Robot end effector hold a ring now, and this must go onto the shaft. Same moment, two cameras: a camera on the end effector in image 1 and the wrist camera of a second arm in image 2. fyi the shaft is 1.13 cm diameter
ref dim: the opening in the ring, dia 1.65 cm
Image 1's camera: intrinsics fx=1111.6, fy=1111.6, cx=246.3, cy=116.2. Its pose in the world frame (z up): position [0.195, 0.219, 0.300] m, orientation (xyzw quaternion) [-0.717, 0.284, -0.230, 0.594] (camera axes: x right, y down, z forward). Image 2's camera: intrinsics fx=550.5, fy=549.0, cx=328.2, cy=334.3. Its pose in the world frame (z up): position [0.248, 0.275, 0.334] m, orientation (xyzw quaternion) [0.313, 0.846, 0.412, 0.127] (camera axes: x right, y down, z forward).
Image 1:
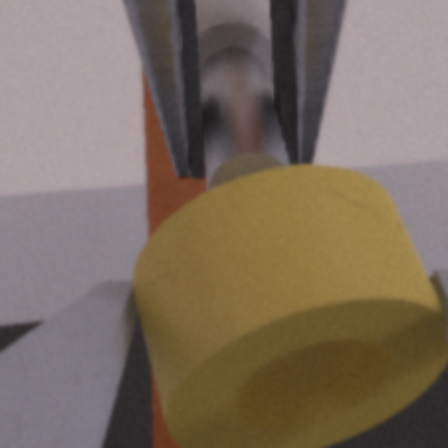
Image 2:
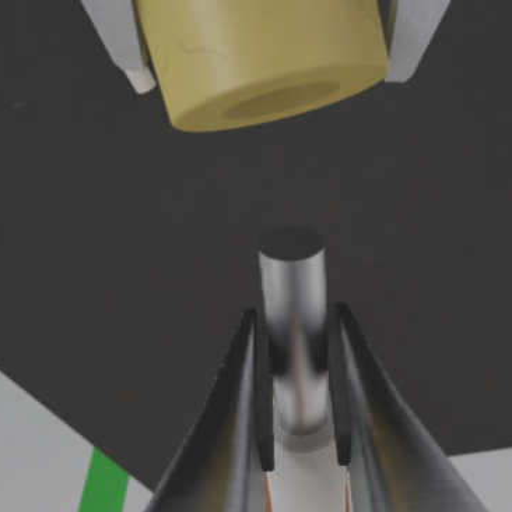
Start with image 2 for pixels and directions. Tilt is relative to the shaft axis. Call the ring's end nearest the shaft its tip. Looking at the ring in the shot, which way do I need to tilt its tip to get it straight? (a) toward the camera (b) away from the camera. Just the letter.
b

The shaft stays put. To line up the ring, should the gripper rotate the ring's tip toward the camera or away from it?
Rotate the tip 27° away from the camera.

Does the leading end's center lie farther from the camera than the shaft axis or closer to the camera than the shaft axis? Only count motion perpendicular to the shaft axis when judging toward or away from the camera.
Closer

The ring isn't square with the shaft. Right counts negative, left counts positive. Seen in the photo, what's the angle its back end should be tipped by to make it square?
-11°

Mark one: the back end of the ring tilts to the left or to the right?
left

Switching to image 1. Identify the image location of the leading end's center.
(266, 253)

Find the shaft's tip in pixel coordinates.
(251, 192)

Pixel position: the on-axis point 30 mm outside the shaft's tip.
(271, 315)

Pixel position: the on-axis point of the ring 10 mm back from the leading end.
(293, 332)

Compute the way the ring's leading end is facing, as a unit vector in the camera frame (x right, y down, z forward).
[-0.27, -0.72, 0.64]

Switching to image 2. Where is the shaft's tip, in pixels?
(291, 243)

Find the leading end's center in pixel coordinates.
(281, 101)

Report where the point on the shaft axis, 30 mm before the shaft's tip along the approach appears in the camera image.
(278, 48)

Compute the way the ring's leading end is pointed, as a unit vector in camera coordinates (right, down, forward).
[0.24, 0.94, 0.24]

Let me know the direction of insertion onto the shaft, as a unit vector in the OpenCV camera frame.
[0.01, 0.76, 0.65]

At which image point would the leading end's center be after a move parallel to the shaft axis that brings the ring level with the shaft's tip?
(292, 257)

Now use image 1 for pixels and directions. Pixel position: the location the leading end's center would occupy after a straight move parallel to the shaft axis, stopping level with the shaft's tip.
(250, 161)

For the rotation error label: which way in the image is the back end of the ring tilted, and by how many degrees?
Right, 8°

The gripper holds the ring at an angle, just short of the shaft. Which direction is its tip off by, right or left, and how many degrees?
Left, 8 degrees
